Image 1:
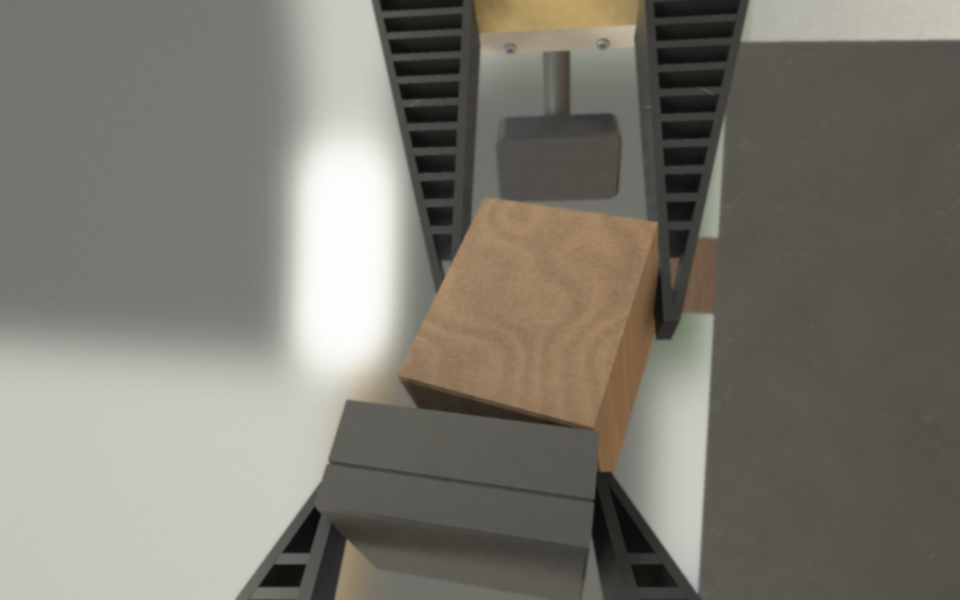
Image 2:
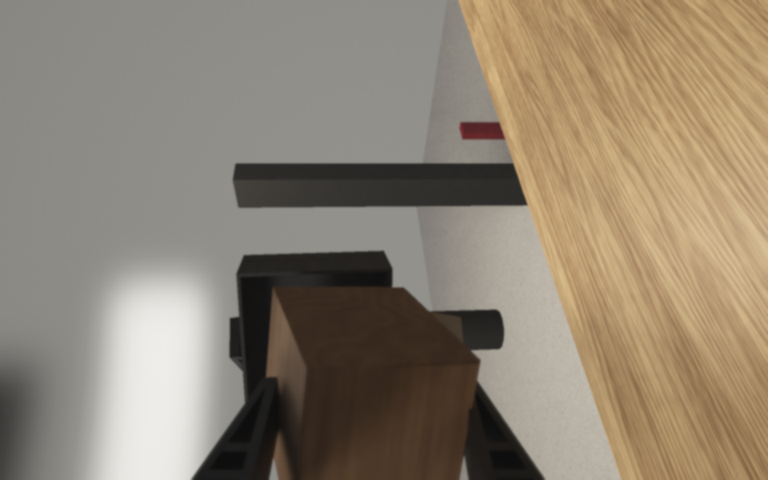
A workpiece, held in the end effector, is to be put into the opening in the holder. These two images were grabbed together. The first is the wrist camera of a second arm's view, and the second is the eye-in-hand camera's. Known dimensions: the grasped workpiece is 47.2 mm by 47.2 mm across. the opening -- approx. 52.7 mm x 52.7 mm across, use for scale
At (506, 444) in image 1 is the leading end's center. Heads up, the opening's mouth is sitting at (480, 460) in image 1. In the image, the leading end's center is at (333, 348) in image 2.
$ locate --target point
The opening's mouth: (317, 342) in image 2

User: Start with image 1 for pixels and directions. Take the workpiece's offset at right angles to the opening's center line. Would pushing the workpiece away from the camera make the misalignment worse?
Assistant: No
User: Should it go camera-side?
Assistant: No.
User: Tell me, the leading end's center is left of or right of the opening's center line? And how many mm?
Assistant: right, 6 mm
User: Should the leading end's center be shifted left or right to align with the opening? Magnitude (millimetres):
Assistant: left, 6 mm
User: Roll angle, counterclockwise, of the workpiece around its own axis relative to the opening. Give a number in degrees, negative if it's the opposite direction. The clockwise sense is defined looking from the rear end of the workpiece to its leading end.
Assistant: -7
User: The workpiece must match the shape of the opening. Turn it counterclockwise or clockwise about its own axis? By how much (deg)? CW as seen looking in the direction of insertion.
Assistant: counterclockwise, 7°
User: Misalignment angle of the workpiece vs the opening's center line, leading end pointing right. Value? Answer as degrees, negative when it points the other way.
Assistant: -11
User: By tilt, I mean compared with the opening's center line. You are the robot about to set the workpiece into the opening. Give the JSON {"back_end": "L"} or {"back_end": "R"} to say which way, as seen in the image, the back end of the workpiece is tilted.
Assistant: {"back_end": "R"}
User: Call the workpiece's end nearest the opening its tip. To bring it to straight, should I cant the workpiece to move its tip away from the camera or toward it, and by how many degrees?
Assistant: Tip toward the camera, 3°
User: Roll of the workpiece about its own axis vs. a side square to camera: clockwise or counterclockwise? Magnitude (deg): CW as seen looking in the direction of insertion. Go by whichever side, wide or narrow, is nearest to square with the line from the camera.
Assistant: clockwise, 17°
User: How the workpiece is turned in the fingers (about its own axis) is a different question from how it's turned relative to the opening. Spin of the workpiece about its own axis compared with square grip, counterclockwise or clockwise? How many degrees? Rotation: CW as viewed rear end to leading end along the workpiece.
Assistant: clockwise, 7°
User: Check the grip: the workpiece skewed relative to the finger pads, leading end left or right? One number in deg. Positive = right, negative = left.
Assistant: -18
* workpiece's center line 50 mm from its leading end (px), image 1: (567, 285)
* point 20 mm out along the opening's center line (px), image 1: (494, 388)
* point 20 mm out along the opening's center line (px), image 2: (318, 368)
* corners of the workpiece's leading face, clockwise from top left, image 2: (274, 287), (400, 288), (385, 400), (265, 409)
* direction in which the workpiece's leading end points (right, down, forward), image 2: [-0.32, -0.26, 0.91]
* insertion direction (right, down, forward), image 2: [-0.13, -0.26, 0.96]
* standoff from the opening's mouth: 5 mm
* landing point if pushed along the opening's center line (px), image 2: (333, 342)
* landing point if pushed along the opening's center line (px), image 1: (503, 463)
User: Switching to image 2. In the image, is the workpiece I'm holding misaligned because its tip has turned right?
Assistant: No
